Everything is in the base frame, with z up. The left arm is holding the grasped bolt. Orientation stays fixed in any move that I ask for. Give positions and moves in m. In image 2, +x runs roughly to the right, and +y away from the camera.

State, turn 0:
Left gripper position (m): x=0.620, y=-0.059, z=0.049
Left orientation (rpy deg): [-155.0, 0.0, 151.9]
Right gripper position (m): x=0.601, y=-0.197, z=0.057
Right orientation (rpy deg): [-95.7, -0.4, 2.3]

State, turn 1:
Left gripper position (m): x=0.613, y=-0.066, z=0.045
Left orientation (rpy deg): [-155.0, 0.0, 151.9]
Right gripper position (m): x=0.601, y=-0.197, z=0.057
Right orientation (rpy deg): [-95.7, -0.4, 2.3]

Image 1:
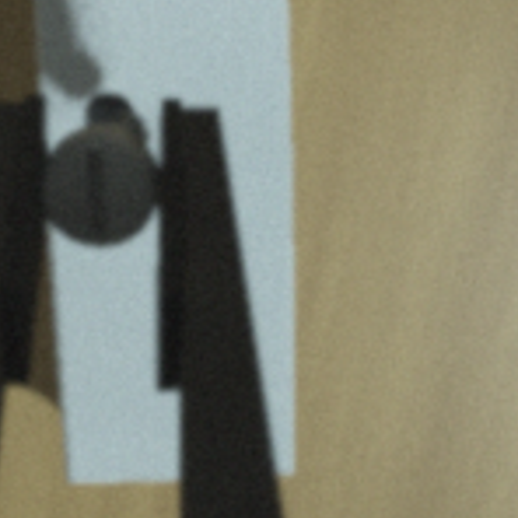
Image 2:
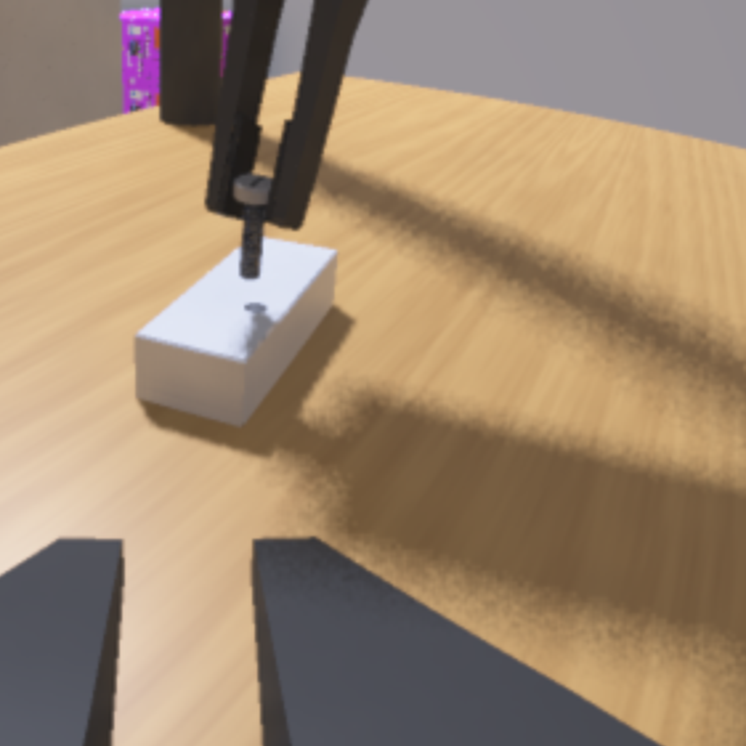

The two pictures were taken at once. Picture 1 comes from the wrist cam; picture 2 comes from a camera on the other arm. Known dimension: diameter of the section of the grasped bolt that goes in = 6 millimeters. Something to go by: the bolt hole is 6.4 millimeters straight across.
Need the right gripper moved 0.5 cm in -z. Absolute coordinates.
x=0.601, y=-0.197, z=0.052
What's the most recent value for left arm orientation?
[-155.0, 0.0, 151.9]
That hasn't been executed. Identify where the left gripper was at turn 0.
x=0.620, y=-0.059, z=0.049
